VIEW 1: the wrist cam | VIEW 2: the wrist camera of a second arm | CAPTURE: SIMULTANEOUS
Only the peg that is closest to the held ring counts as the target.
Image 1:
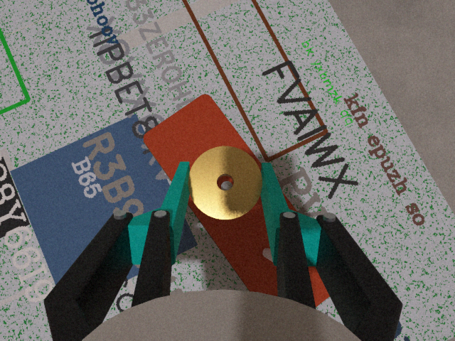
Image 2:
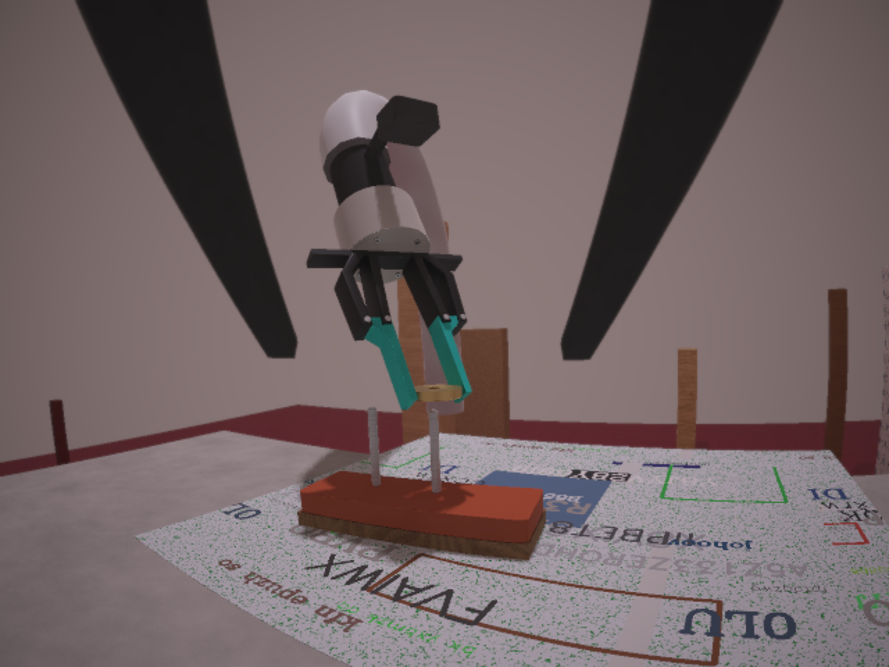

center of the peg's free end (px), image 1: (226, 186)
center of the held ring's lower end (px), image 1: (225, 183)
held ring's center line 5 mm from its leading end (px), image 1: (225, 182)
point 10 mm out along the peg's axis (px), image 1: (227, 184)
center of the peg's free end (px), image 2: (433, 409)
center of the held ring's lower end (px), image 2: (434, 397)
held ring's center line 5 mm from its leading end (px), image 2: (434, 390)
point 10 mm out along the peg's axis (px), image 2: (432, 395)
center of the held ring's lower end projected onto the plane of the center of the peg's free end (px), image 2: (434, 409)
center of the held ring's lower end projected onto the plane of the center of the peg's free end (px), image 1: (225, 185)
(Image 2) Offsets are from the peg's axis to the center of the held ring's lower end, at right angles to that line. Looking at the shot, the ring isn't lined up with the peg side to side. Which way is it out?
Right
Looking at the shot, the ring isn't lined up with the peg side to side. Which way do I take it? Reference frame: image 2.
Left
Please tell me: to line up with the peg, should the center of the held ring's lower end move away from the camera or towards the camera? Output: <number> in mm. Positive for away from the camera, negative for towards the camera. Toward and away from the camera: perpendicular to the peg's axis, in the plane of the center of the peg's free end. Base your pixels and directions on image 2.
-0.1
